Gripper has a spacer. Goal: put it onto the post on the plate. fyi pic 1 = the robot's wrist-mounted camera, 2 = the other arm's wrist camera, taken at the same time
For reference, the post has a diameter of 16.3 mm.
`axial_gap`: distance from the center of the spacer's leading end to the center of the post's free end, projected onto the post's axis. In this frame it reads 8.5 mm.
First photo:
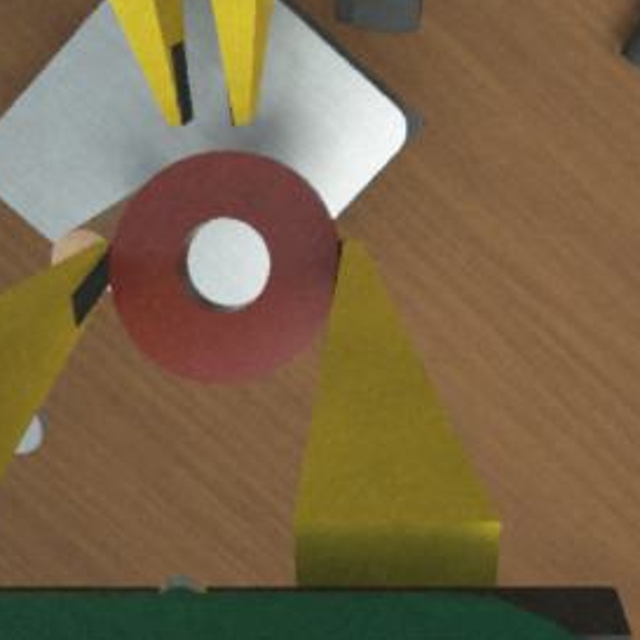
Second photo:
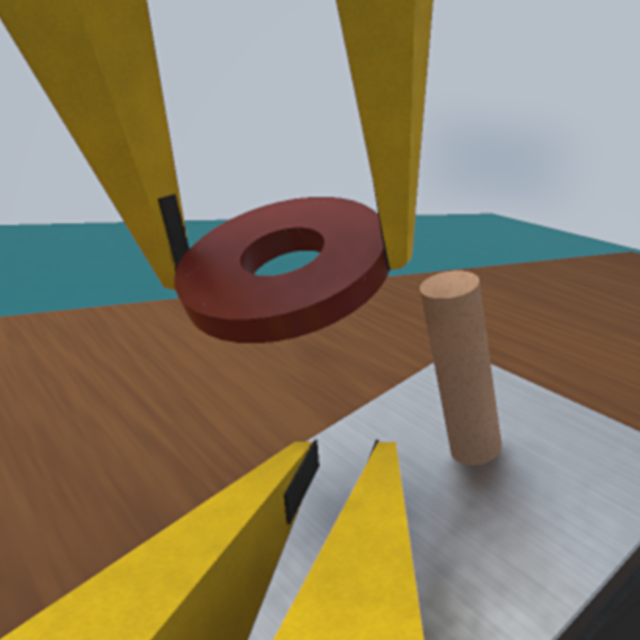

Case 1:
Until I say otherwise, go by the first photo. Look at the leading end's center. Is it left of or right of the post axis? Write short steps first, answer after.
Leading end at [231, 260], post at [82, 260]
Gap along the axis ≈ 8.5 mm
Pushed straight on, it lands at [239, 248]
Its miss has a component of 157.5 px right
Scale that way ≈ 3.84 px/mm
Offset = 157.5 / 3.84 = 41.0 mm
Final answer: Right
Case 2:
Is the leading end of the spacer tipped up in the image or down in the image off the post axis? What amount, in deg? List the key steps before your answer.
Leading end at [231, 260]
10 mm back along its center line: [220, 266]
If it were straight, that would be at [221, 274]
The difference has a component of 8.1 px up in the image
At about 4.18 px/mm, that's 8.1 / 4.18 = 1.9 mm
Its back end leans asin(1.9 / 10) = 11° that way, so its leading end points down in the image
Final answer: Down, 11°
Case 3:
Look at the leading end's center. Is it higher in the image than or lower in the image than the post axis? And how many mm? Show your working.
Leading end at [231, 260], post at [82, 260]
Gap along the axis ≈ 8.5 mm
Pushed straight on, it lands at [239, 248]
Its miss has a component of 11.5 px up in the image
Scale that way ≈ 3.73 px/mm
Offset = 11.5 / 3.73 = 3.1 mm
Final answer: Higher, 3.1 mm
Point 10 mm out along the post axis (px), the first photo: [63, 274]
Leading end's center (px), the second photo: [291, 274]
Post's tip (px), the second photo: [449, 284]
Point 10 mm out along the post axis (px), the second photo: [444, 250]
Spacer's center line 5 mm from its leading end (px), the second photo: [286, 259]
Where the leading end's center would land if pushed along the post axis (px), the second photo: [299, 302]
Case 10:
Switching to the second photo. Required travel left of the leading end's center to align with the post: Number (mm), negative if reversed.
-40.2
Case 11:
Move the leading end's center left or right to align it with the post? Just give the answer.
Right
